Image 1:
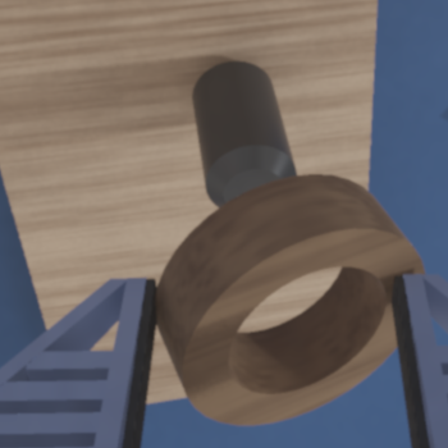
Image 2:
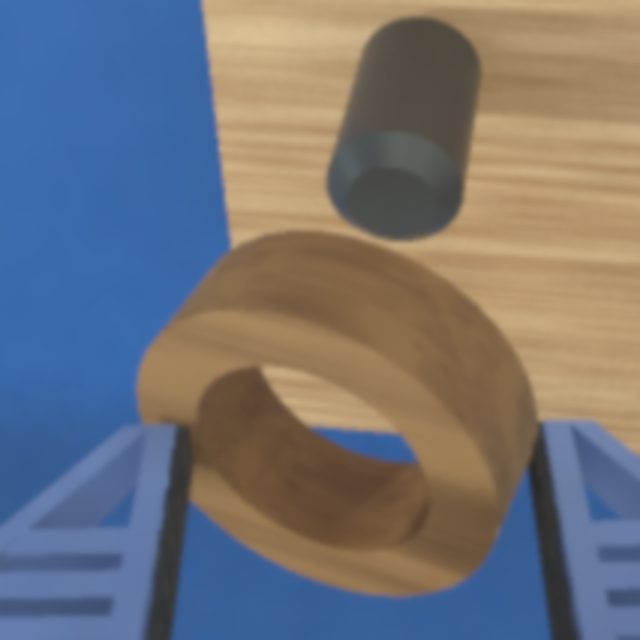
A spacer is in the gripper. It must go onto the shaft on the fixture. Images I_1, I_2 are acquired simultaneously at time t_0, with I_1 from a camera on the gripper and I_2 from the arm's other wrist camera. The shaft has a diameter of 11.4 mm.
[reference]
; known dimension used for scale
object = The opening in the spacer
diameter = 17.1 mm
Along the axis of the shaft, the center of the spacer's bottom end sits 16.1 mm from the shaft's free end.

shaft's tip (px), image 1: (253, 192)
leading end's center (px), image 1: (274, 273)
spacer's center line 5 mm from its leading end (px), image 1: (294, 306)
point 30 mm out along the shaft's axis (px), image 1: (298, 403)
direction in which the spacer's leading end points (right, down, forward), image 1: [-0.43, -0.56, 0.71]
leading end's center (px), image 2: (361, 375)
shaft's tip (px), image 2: (391, 203)
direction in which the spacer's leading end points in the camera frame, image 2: [0.37, -0.57, 0.73]
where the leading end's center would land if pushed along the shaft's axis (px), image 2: (391, 233)
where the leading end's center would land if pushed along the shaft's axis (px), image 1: (252, 172)

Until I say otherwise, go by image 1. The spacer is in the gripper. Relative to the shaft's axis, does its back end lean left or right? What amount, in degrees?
15 degrees right

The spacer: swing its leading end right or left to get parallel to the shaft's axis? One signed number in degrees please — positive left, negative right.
-15

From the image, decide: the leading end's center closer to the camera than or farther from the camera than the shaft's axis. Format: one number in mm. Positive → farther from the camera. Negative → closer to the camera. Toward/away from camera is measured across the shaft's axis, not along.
-3.1

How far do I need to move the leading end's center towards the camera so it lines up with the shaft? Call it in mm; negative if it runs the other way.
-3.1
